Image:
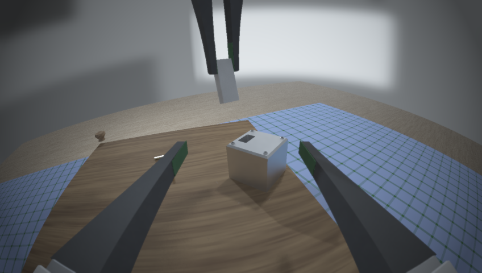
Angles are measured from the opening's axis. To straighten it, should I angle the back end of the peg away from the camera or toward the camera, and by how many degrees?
Toward the camera, 12.6 degrees
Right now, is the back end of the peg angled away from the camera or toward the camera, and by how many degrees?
Away from the camera, 12.6 degrees
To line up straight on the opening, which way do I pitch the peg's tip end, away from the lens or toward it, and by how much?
Away from the lens, 12.6°
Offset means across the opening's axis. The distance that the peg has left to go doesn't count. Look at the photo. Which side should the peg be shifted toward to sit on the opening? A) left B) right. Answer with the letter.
B
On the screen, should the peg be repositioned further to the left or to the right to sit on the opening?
It should be repositioned further to the right.
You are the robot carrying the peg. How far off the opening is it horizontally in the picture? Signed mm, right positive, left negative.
-17 mm
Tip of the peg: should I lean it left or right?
Left.
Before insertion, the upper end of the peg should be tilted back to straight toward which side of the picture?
Right
